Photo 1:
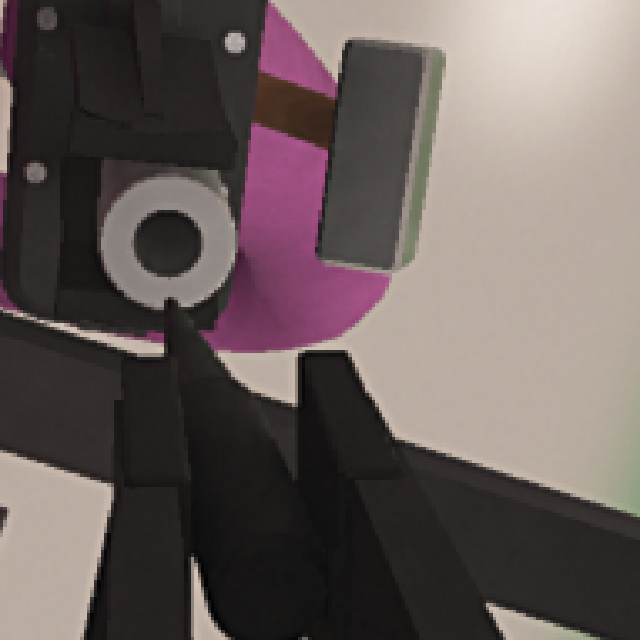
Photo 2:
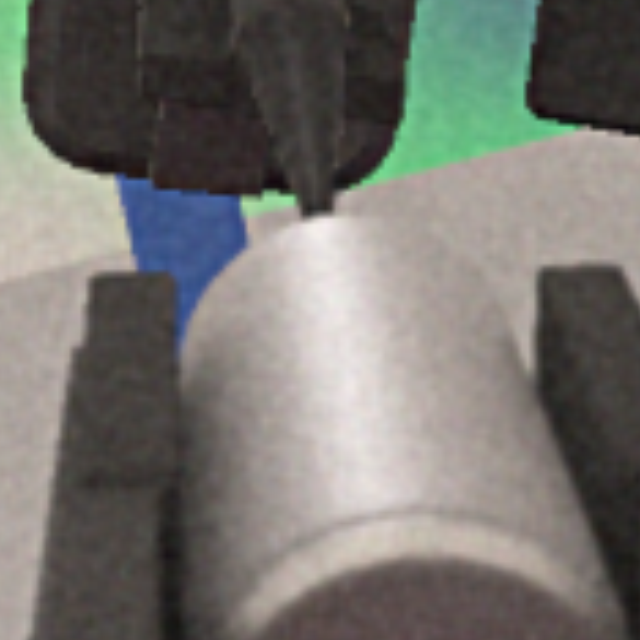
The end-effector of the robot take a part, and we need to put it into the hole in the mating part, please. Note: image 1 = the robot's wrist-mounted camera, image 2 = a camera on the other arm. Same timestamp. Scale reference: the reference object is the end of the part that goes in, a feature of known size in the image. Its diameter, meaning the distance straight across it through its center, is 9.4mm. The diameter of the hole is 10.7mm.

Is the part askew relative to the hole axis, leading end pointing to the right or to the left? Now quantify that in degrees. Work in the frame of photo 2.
1° left
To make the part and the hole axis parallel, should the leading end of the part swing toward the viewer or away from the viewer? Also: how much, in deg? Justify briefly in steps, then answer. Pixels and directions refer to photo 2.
Leading end at (320, 227)
50 mm back along its center line: (292, 40)
If it were straight, that would be at (289, 72)
The difference has a component of 30.9 px toward the viewer
At about 10.59 px/mm, that's 30.9 / 10.59 = 2.9 mm
Its tail end leans asin(2.9 / 50) = 3° that way, so its leading end points away from the viewer
=> 3° toward
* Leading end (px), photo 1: (170, 303)
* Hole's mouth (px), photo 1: (167, 243)
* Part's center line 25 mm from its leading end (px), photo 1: (190, 362)
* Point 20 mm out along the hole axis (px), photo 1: (172, 277)
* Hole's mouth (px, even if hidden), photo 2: (347, 374)
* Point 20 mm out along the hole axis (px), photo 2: (328, 276)
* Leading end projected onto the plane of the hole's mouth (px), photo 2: (351, 386)
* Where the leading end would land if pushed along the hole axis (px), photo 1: (162, 241)
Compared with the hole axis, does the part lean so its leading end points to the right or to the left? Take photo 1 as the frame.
Left
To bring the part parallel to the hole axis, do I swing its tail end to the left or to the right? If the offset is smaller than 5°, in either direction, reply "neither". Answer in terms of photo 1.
neither
